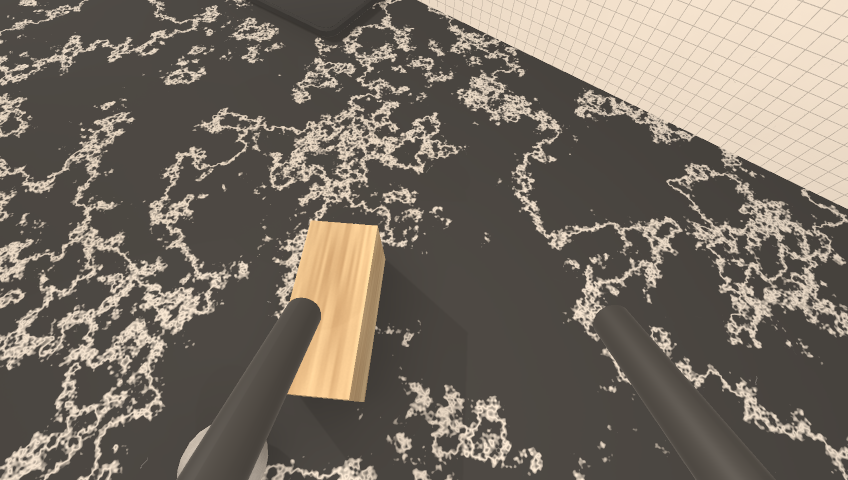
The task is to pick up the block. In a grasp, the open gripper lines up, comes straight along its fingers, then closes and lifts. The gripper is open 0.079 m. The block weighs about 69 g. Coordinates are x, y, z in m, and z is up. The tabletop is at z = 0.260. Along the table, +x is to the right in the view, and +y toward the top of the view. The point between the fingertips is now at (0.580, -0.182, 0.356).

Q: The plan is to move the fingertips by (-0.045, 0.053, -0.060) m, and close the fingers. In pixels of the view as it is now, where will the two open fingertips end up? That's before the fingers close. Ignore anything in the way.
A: (276, 239) and (431, 242)

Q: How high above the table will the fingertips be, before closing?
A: 0.035 m

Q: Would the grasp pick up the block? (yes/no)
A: yes
